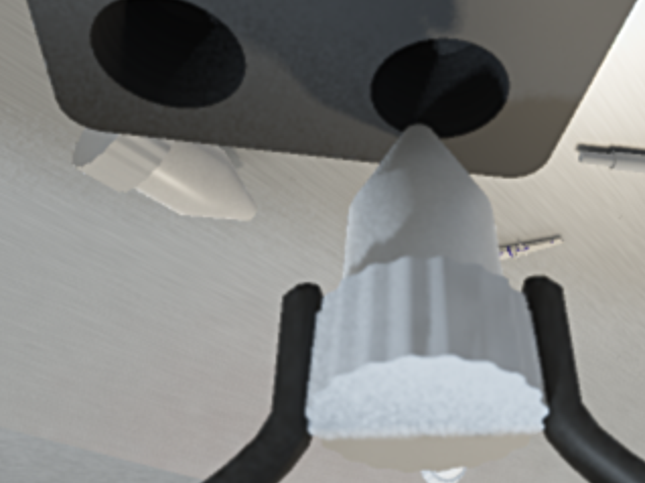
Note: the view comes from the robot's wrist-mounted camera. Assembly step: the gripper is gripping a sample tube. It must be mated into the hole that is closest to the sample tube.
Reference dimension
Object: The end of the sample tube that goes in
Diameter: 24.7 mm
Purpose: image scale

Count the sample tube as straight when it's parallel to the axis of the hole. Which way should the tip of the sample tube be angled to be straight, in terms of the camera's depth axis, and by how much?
Toward the camera, 8.2°

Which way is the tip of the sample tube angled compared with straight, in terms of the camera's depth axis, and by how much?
Away from the camera, 8.2°

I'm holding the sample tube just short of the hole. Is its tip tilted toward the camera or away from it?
Away from the camera.

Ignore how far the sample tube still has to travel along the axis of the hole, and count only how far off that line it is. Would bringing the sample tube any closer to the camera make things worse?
No

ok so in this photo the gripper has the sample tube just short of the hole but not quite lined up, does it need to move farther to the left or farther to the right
farther to the right

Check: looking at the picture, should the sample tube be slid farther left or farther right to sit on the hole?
Farther right
